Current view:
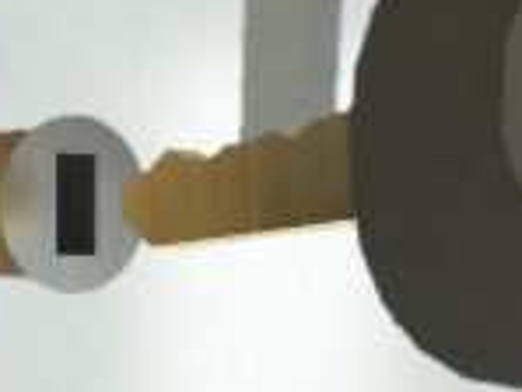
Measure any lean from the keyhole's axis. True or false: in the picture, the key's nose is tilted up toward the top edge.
False
